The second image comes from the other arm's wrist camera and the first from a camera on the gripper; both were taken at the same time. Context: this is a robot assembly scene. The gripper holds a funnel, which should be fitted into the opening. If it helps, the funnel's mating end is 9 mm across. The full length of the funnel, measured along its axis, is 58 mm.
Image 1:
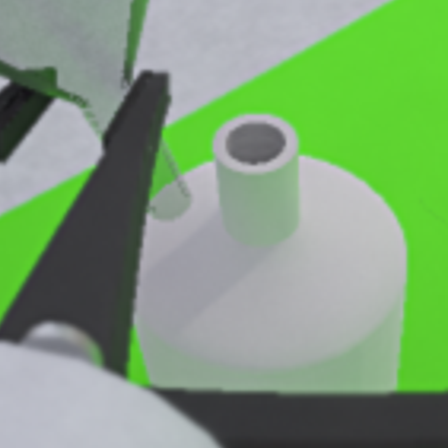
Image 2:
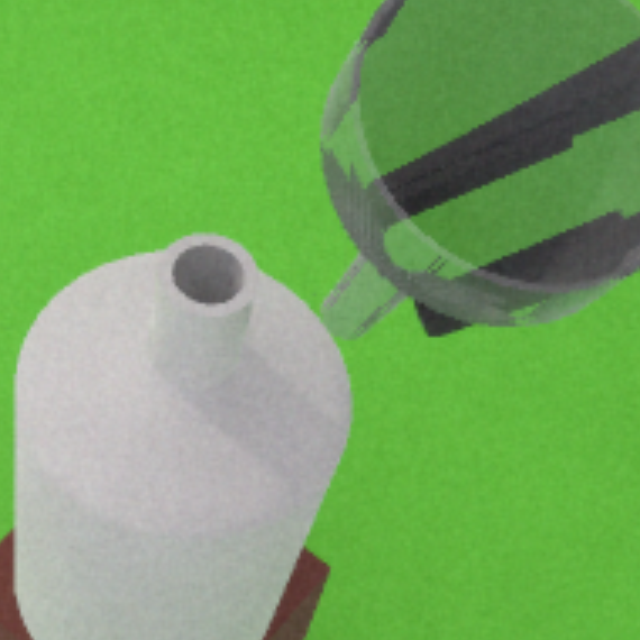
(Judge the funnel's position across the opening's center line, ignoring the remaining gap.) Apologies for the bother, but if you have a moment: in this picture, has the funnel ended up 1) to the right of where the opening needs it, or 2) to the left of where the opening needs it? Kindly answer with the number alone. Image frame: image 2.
1

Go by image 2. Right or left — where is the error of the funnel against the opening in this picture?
Right

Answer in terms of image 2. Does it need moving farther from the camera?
Yes.

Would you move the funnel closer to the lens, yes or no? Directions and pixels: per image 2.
No

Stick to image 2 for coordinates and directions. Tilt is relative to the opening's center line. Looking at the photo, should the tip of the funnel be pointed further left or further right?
It should be pointed further right.

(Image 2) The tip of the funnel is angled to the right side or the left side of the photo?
It is angled to the left side.

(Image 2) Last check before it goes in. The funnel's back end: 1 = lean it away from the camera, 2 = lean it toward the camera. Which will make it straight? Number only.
1
